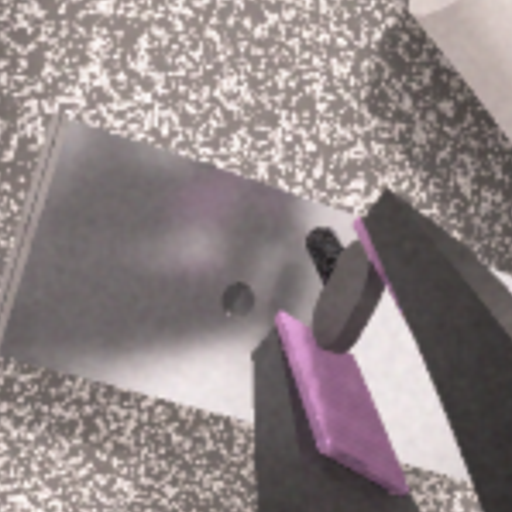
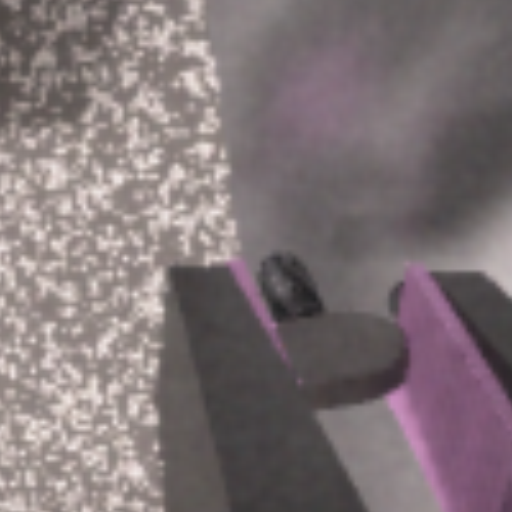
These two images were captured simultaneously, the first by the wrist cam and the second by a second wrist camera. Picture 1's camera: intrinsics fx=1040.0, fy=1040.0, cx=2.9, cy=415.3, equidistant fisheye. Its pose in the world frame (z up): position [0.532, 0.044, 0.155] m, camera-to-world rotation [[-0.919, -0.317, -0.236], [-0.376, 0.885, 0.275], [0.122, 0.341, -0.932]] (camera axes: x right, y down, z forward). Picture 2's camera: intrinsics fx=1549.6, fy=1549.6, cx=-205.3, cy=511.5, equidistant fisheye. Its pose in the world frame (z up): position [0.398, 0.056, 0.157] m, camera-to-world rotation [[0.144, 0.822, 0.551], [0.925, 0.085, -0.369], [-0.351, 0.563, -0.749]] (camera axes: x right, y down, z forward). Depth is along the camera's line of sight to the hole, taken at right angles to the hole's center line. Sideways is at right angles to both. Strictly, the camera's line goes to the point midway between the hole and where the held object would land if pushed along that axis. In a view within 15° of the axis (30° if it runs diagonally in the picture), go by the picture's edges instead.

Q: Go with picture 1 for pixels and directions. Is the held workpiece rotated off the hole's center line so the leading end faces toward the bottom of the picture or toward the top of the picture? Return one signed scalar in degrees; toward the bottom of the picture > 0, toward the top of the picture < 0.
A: -18
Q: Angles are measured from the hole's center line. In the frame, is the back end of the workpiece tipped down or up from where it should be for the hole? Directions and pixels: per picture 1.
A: down
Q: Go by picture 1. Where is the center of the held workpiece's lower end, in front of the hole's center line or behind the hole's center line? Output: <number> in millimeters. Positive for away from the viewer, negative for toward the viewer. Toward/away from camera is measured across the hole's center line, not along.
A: 4.0
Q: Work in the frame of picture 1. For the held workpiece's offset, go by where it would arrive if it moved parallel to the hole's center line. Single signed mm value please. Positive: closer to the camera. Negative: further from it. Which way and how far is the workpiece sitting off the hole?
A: -4.0
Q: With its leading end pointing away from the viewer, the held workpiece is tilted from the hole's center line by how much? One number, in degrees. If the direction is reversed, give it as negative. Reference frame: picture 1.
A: 0
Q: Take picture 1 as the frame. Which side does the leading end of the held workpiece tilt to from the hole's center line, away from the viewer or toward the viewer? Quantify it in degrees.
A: 0°
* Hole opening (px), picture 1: (238, 300)
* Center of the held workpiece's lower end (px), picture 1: (321, 240)
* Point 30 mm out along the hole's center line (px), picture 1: (319, 359)
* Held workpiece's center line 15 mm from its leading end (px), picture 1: (347, 292)
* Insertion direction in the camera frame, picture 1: [-0.12, -0.34, 0.93]
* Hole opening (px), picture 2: (413, 302)
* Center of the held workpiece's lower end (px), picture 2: (280, 273)
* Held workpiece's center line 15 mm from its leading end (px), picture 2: (318, 352)
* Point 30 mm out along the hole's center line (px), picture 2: (405, 464)
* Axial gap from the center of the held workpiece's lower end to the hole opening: 6.2 mm
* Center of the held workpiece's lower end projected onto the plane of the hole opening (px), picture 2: (285, 246)
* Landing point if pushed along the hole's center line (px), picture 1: (304, 232)
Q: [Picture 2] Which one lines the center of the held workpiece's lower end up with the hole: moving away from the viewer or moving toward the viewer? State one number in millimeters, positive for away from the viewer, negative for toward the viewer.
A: 4.4
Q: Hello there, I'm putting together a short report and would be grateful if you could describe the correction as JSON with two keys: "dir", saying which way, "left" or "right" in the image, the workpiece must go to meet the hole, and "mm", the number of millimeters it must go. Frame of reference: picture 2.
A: {"dir": "right", "mm": 13.5}
